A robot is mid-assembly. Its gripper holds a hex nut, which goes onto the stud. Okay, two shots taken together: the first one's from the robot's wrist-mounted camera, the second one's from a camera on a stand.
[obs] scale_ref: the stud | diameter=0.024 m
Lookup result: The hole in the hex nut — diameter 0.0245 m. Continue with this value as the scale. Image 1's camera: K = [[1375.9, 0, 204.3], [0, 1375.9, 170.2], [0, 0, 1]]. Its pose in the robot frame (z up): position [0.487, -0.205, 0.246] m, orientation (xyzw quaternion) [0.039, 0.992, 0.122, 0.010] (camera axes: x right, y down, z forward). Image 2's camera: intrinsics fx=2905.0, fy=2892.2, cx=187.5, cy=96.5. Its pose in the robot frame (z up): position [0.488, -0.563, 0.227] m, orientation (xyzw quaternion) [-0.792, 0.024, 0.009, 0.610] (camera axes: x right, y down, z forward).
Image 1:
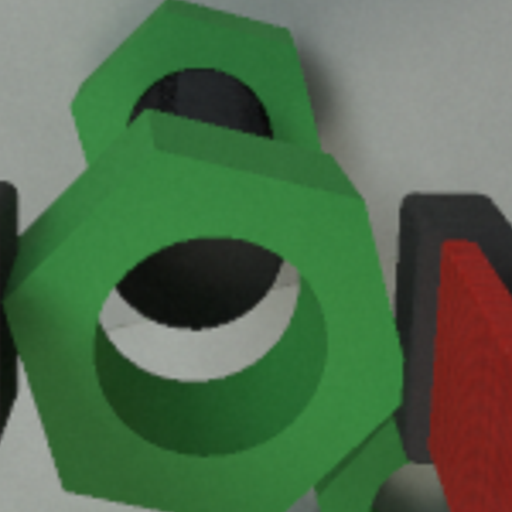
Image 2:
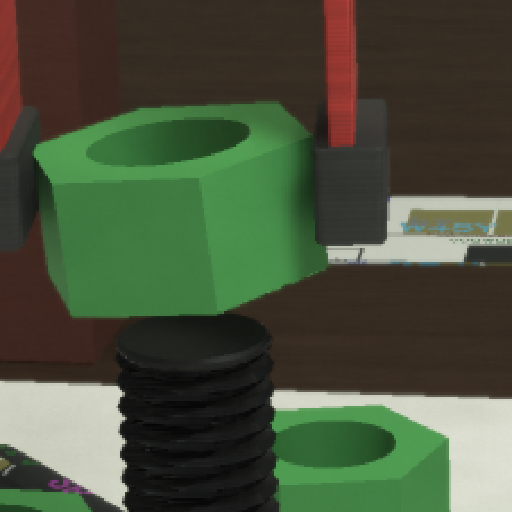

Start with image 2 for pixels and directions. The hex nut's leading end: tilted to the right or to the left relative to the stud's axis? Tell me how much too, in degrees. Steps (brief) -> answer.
Leading end at (186,272)
20 mm back along its center line: (168,144)
If it were straight, that would be at (180,143)
The difference has a component of 12.4 px to the left
At about 6.81 px/mm, that's 12.4 / 6.81 = 1.8 mm
Its back end leans asin(1.8 / 20) = 5° that way, so its leading end points to the right
=> 5° right

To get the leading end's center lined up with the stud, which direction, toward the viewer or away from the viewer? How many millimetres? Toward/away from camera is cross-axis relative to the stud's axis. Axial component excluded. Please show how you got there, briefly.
Image 2: leading end at (186,272), stud at (193,334)
Image 1: leading end at (196,284), stud at (192,245)
Let g be the gap along the axis, d the offset away from image 2's camera, and s the offset to the right in image 2
s ≈ -0.5 mm
In image 2 it looks 9.3 mm out along the axis: 0.94 g + 0.33 d = 9.3
In image 1 it looks 4.6 mm out along the axis: 0.3 g + 0.95 d + 0.12 s = 4.6
Solving: g = 9.2 mm, d = 2.0 mm
=> 2.0 mm toward
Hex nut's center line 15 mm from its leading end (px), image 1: (207,330)
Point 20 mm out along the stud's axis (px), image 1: (189,298)
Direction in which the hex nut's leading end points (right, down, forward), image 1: [-0.08, -0.25, 0.97]
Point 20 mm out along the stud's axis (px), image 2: (187,206)
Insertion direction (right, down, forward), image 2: [0.04, 0.97, 0.26]
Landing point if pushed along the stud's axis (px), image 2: (189,329)
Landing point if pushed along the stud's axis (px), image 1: (197,261)
